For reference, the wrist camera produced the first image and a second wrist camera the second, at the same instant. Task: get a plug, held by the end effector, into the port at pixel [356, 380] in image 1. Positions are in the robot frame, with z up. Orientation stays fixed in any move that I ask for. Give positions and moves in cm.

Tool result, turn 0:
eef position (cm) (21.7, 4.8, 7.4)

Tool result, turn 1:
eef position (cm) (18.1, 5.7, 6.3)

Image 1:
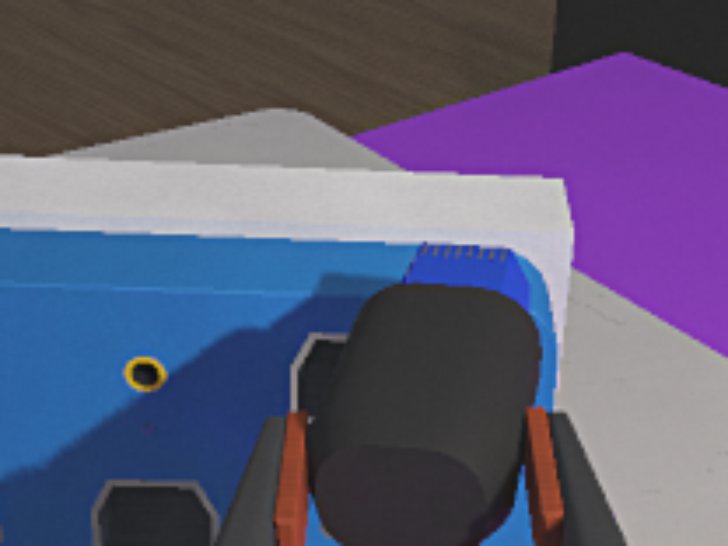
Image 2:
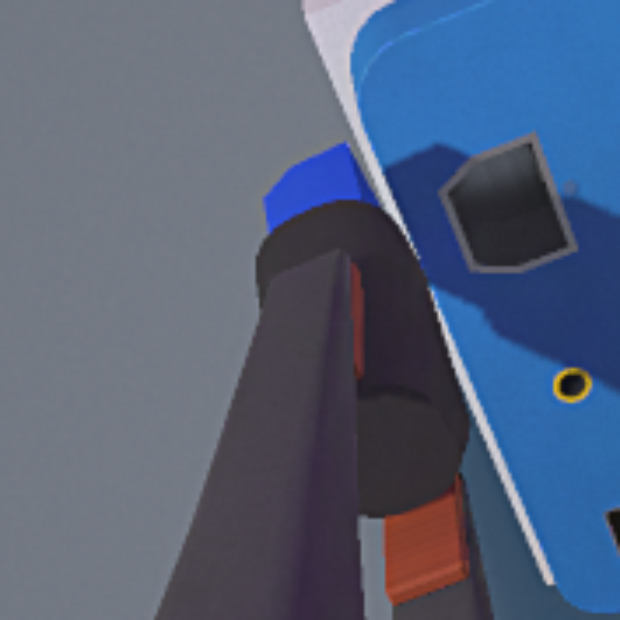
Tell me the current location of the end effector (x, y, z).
(18.1, 5.7, 6.3)

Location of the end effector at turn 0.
(21.7, 4.8, 7.4)
